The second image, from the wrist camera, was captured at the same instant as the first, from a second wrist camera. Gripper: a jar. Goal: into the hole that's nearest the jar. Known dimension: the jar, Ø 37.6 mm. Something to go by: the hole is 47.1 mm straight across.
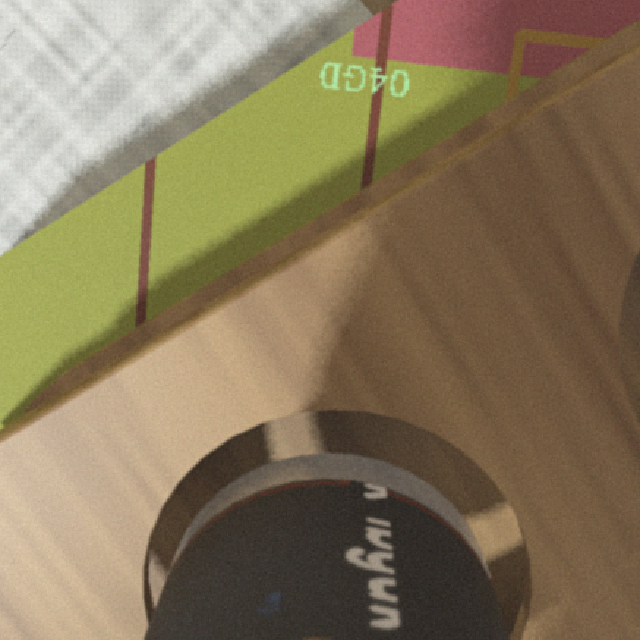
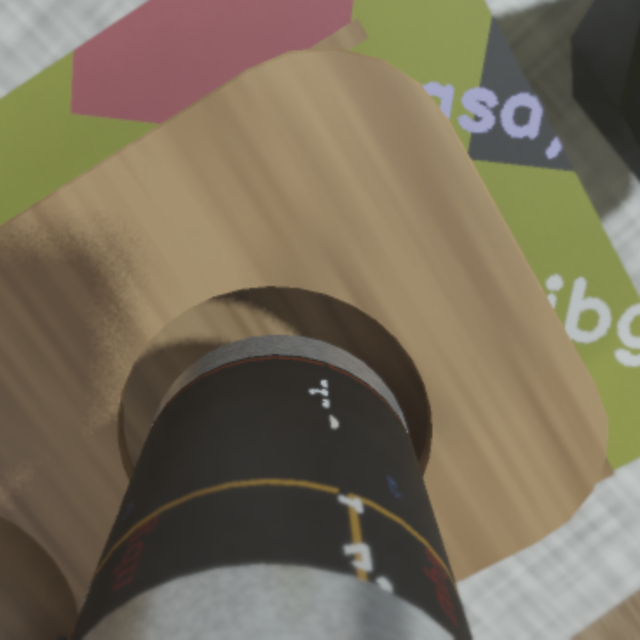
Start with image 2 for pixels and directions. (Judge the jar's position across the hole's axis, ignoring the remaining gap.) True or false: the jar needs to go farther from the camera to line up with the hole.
False

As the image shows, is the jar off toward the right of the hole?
Yes

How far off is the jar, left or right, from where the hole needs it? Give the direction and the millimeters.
1 mm right

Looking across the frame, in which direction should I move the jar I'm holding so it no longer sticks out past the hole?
To the left.
